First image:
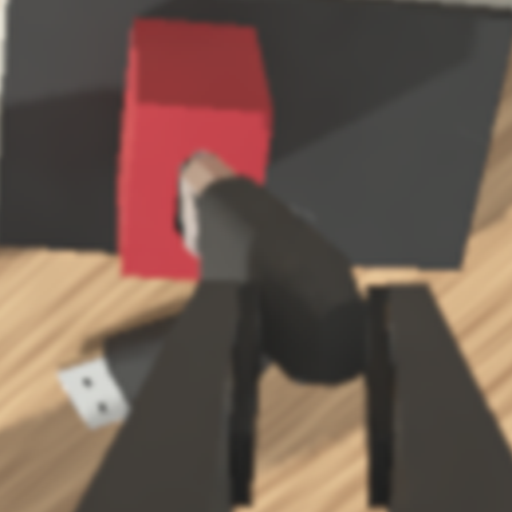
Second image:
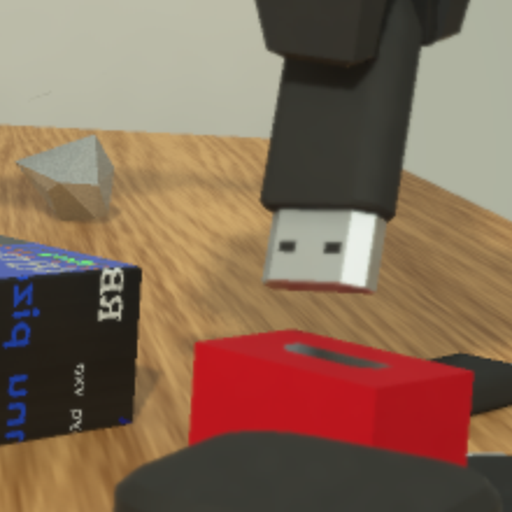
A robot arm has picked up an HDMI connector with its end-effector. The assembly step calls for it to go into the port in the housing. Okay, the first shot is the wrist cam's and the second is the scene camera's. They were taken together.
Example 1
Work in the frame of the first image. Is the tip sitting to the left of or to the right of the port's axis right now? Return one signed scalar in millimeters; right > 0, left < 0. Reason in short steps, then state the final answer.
Tip at x=198, y=207, port at x=193, y=198
Gap along the axis ≈ 7.6 mm
Pushed straight in, it lands at x=195, y=176
Its miss has a component of 3.9 px right
Scale that way ≈ 7.54 px/mm
Offset = 3.9 / 7.54 = 0.5 mm
Answer: 0.5

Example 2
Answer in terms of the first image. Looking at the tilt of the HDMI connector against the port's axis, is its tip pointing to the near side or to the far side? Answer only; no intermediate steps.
far side

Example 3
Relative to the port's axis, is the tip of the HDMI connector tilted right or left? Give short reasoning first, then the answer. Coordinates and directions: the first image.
Tip at x=198, y=207
30 mm back along its center line: x=308, y=310
If it were straight, that would be at x=215, y=352
The difference has a component of 97.2 px right
At about 9.21 px/mm, that's 97.2 / 9.21 = 10.6 mm
Its back end leans asin(10.6 / 30) = 21° that way, so its tip points left
Answer: left

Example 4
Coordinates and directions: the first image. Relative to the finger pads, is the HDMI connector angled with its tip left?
yes

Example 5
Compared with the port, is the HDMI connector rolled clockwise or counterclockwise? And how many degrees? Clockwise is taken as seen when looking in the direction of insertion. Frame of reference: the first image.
counterclockwise, 8°

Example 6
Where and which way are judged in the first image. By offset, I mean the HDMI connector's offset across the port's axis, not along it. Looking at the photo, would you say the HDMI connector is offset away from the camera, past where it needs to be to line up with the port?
No

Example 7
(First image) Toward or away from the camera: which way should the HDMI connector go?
Away from the camera
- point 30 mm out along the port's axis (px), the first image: x=208, y=334
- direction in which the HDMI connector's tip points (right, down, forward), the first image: [-0.47, -0.23, 0.85]
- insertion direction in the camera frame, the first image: [-0.13, -0.37, 0.92]
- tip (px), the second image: x=313, y=287
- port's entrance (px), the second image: x=331, y=356
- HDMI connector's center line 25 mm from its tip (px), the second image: x=346, y=85
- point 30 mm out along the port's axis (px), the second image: x=350, y=98
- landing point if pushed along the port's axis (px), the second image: x=309, y=351
